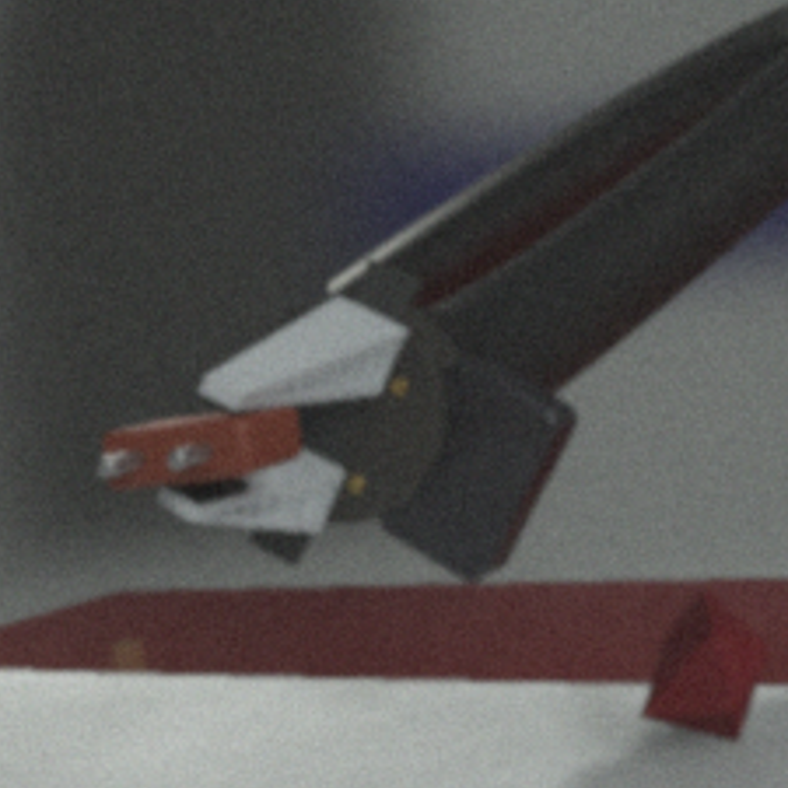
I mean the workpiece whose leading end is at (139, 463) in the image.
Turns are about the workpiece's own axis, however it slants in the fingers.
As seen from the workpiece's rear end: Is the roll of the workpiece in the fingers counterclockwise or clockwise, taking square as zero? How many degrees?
Clockwise, 31.4°
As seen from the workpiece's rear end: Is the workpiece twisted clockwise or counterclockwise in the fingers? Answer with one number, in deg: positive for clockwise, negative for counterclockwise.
31.4
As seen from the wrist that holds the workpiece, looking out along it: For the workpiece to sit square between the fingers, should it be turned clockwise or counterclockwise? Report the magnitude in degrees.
Counterclockwise, 31.4°
